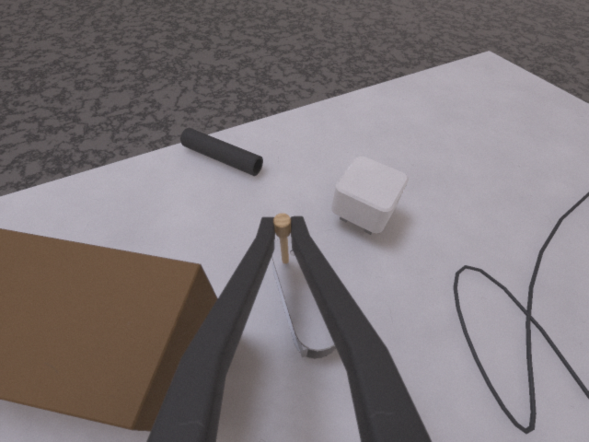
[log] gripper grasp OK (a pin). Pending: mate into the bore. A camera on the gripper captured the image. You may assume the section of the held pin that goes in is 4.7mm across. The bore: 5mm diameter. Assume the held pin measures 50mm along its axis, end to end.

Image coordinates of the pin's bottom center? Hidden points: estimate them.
(285, 260)
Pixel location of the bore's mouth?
(293, 252)
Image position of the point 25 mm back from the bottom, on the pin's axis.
(284, 242)
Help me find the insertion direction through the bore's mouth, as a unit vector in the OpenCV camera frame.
[-0.02, 0.59, 0.81]
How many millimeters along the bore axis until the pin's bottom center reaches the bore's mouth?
3.1 mm
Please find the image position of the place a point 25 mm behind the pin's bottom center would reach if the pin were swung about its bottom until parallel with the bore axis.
(285, 240)
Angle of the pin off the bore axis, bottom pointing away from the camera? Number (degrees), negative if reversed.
+4
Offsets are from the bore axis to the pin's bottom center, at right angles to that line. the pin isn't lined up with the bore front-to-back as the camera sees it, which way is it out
forward, toward the camera
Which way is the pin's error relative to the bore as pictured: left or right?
Left
